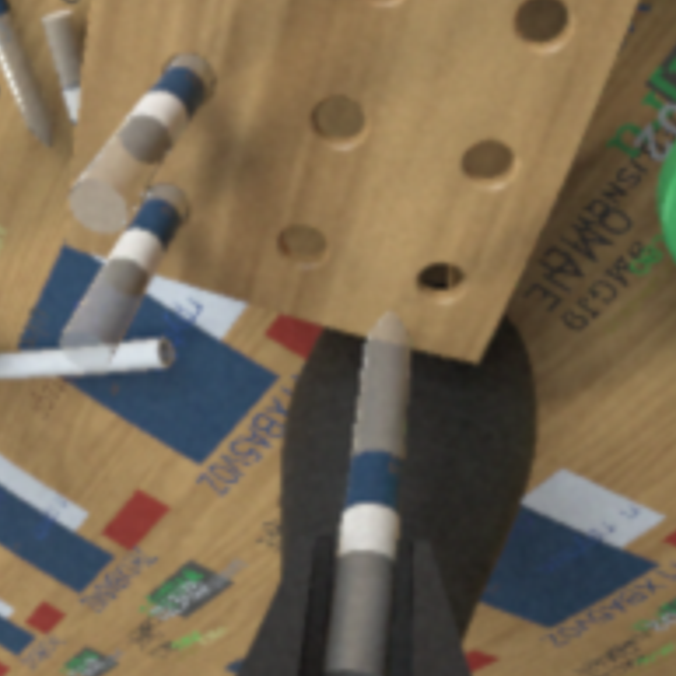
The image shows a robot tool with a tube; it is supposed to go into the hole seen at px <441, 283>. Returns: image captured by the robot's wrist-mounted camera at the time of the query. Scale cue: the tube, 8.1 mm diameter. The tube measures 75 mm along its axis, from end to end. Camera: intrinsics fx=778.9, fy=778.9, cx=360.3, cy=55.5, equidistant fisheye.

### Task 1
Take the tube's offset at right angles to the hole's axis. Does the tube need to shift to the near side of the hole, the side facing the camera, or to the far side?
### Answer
near
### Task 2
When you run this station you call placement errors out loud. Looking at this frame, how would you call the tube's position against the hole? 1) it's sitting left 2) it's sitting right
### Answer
1
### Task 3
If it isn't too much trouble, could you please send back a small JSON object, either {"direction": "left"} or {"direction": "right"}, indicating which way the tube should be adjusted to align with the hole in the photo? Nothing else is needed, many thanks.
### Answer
{"direction": "right"}
